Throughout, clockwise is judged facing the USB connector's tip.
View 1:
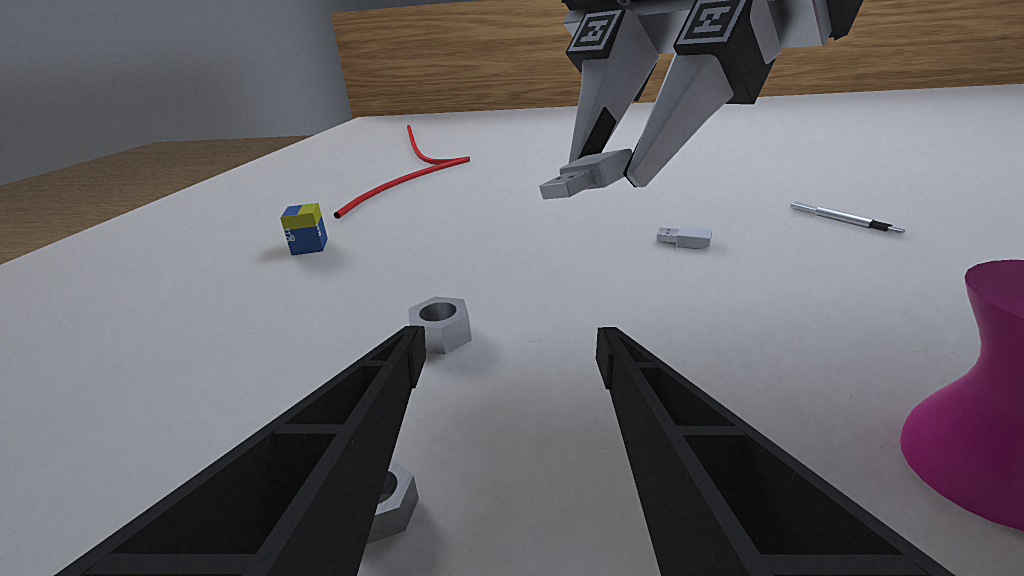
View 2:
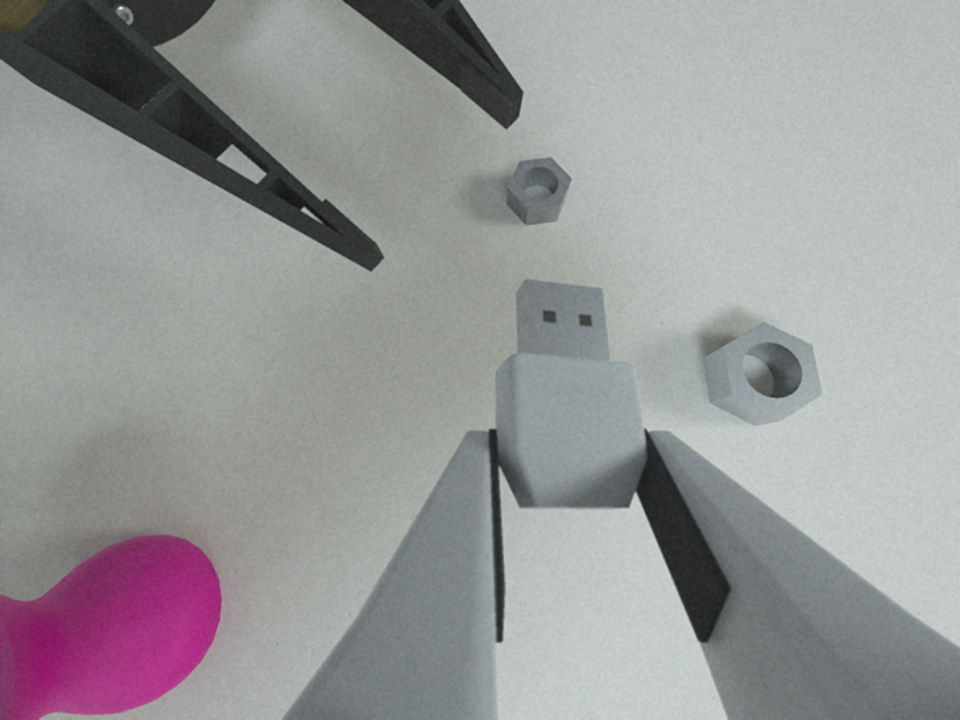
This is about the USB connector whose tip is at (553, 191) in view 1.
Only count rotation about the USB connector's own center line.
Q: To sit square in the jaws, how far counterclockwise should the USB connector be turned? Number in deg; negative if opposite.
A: -13
